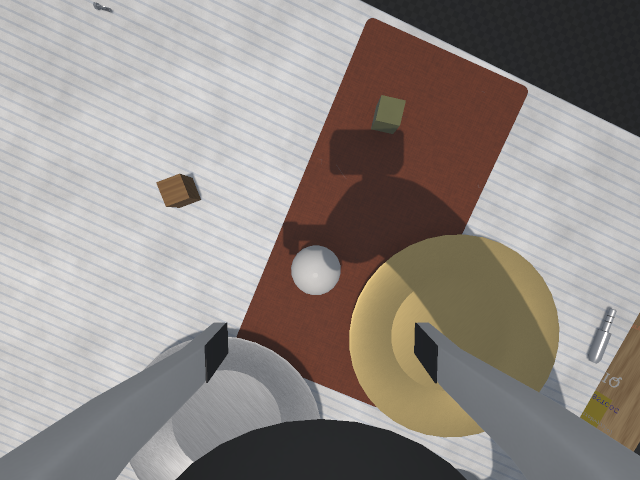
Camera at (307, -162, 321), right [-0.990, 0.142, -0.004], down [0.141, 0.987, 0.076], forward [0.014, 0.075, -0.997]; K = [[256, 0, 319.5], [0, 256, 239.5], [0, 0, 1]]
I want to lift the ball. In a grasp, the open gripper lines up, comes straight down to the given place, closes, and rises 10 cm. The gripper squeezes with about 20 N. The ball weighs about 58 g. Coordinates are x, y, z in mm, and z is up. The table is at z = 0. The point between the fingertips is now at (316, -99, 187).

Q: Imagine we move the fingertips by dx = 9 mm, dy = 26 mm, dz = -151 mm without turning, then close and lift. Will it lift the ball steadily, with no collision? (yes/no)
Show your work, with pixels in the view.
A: Open fingertips: (272, 300) and (361, 300)
Their height above the table: 36 mm
Way in: clear.
The fingers overlap it by 5 mm from their tips.
They only catch its edge, so the first finger pushes it aside.
Answer: no

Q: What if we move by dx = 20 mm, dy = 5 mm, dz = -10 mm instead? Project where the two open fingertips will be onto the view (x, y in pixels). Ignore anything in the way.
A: (202, 342) and (375, 342)

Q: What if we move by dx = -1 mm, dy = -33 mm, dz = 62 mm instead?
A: (136, 324) and (482, 325)

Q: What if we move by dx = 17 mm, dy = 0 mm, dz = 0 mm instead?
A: (198, 341) and (384, 342)

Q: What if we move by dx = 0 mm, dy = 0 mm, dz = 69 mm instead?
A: (136, 452) and (506, 453)
